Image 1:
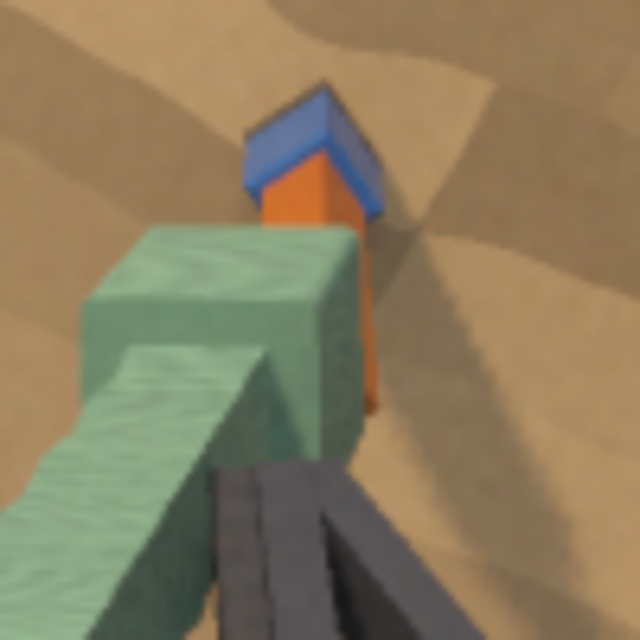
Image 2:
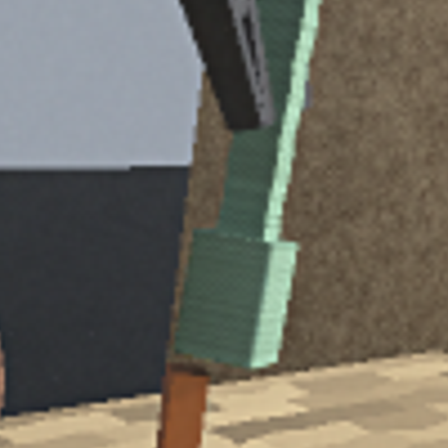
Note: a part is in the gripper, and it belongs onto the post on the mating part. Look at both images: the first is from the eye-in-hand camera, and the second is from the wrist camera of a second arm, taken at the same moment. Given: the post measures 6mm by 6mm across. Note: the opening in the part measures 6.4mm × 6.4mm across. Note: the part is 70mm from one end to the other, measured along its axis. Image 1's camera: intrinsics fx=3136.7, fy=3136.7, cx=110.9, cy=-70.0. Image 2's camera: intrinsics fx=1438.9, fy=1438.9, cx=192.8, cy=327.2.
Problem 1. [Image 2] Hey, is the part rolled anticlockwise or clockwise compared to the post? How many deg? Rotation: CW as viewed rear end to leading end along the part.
32.5° clockwise
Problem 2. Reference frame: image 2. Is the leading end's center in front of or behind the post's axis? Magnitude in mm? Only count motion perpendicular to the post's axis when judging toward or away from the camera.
1.9 mm behind
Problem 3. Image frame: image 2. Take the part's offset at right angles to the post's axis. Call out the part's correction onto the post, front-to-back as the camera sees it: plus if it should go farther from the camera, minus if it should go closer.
-1.9 mm
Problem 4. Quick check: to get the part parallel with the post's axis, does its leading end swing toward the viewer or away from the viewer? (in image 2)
away
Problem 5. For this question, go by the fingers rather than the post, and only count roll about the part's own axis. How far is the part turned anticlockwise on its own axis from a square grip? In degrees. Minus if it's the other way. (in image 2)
0.0
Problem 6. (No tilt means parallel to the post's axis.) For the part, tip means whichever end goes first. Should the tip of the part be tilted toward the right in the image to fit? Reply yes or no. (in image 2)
yes
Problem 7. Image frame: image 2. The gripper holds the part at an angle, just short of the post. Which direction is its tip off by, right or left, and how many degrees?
Left, 2.5 degrees
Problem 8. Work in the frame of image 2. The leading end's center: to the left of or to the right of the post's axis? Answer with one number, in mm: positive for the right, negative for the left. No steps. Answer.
5.7
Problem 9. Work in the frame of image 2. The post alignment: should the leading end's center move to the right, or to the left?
left
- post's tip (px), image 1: (314, 397)
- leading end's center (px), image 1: (254, 333)
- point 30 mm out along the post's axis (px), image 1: (314, 541)
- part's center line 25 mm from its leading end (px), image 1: (183, 443)
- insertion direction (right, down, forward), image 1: [0.06, -0.11, 0.99]
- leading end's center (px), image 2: (225, 357)
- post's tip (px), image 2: (187, 369)
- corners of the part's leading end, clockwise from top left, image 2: (170, 352), (200, 345), (277, 363), (252, 370)
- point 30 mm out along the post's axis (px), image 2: (211, 184)
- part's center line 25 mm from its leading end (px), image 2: (252, 203)
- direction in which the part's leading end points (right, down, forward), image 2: [-0.17, 0.98, 0.13]
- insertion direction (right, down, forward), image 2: [-0.12, 0.96, 0.26]
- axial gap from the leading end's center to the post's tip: 2.2 mm
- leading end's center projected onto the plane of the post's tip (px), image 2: (223, 370)
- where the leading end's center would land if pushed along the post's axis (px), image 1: (255, 325)
